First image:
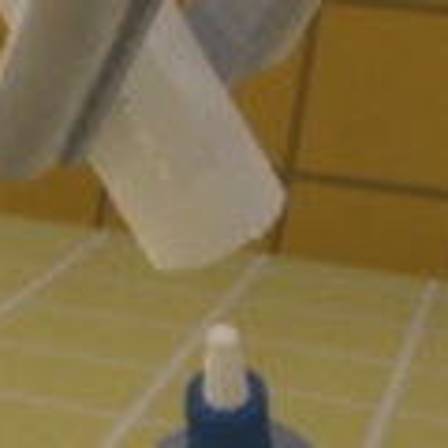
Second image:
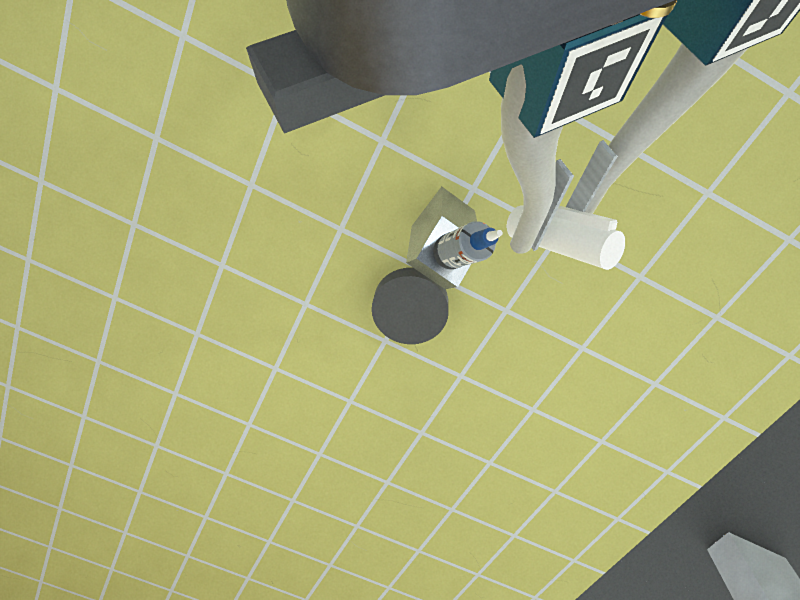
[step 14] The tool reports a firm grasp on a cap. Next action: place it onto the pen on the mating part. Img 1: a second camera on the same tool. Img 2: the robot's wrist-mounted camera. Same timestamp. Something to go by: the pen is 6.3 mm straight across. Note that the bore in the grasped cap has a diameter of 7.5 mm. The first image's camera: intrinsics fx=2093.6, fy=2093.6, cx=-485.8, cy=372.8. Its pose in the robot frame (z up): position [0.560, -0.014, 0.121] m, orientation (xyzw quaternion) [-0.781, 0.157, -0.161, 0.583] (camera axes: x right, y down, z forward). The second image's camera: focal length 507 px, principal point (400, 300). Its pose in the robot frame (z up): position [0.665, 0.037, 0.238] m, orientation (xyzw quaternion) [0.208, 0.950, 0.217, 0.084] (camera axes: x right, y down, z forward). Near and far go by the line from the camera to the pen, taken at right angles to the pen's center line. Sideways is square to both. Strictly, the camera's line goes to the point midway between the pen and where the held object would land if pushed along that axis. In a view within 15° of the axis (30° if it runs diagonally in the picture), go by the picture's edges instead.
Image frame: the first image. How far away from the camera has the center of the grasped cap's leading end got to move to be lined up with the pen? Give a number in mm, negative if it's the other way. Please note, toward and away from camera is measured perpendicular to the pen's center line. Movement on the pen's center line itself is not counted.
1.2
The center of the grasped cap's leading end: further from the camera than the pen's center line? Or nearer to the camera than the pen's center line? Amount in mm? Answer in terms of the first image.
1.2 mm nearer
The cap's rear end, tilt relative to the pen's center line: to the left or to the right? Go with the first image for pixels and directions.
left
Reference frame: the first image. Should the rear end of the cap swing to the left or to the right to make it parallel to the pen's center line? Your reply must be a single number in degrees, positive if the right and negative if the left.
23.8
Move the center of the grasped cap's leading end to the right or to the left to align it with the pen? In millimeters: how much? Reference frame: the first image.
0.2 mm left
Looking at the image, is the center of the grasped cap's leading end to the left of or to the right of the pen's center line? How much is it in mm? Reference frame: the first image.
0.2 mm right
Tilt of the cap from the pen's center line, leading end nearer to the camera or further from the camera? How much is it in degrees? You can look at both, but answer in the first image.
19.6° nearer
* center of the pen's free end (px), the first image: (222, 334)
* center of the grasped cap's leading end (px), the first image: (219, 230)
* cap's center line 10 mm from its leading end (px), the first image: (146, 108)
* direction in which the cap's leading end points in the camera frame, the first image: [0.56, 0.79, 0.26]
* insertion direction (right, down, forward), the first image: [0.27, 0.68, 0.68]
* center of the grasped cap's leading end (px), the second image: (517, 221)
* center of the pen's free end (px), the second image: (499, 232)
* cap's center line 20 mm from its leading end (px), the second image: (575, 239)
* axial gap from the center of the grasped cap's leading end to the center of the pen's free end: 11.3 mm
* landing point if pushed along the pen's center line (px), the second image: (499, 228)
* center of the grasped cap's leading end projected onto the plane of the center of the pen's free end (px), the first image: (226, 346)
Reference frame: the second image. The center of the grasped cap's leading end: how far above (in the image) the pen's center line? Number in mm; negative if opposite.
1.2
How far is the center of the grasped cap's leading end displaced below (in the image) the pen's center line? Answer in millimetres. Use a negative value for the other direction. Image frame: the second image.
-1.2
